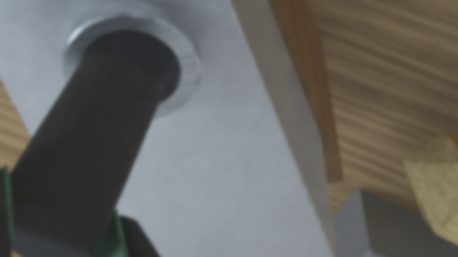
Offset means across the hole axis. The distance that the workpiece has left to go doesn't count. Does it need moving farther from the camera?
No.
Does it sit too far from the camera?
Yes.
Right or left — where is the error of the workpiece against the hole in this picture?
Left
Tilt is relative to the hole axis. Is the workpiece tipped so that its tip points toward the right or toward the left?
Its tip points toward the right.
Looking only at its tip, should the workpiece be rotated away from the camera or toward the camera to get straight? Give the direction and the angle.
Away from the camera, 13°
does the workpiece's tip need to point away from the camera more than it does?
yes
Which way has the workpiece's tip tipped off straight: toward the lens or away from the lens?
Toward the lens, by 13°.
